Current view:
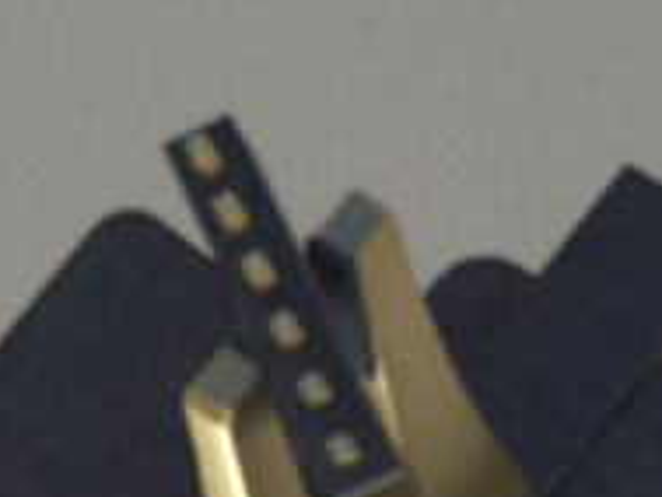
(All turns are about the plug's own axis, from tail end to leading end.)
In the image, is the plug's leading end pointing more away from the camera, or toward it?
Toward

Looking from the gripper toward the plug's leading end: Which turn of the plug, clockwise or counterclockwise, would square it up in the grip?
Clockwise

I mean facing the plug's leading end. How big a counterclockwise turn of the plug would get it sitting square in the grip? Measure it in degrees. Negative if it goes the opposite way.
28
